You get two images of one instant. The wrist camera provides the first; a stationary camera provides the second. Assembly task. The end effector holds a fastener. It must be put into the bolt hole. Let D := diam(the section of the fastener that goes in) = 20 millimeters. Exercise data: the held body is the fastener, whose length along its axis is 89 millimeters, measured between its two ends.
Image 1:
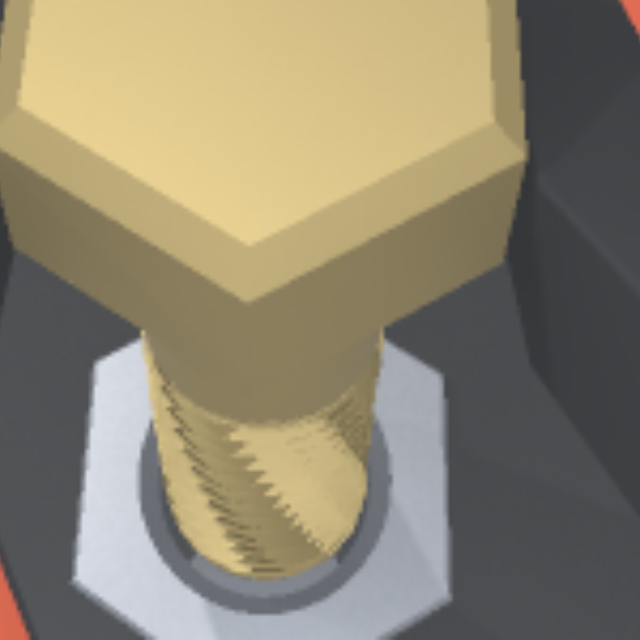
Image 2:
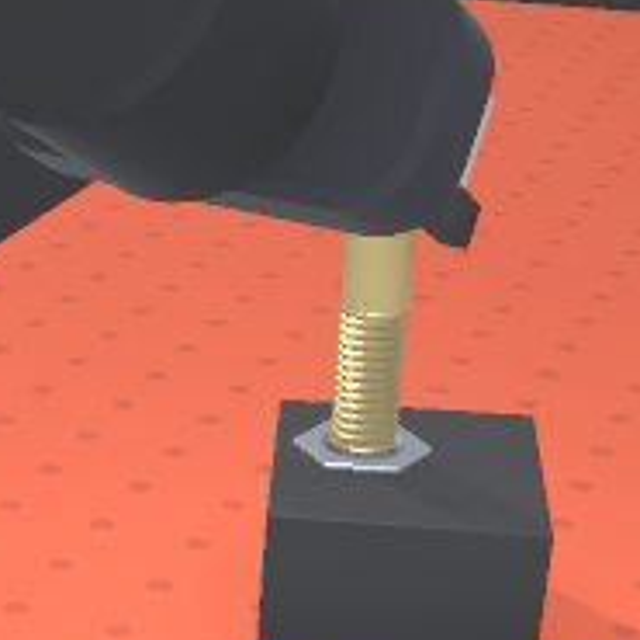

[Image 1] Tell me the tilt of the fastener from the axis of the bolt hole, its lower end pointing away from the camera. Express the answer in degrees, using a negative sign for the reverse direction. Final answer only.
0
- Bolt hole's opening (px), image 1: (264, 473)
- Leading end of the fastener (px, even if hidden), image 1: (264, 473)
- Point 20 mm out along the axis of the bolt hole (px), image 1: (264, 401)
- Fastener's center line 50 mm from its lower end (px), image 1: (262, 259)
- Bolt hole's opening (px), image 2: (362, 442)
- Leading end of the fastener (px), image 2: (362, 442)
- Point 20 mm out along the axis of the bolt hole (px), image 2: (368, 380)
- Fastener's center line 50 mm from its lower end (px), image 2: (377, 281)
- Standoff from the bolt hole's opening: 0 mm
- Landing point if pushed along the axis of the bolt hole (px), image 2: (362, 442)
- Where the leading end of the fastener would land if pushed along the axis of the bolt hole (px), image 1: (264, 473)
